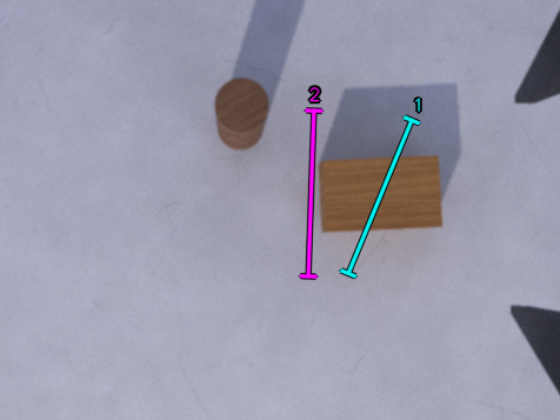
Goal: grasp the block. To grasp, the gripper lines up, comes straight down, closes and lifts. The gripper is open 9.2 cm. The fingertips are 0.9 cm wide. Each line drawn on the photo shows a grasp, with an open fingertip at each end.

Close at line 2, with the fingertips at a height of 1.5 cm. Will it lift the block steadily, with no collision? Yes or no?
No
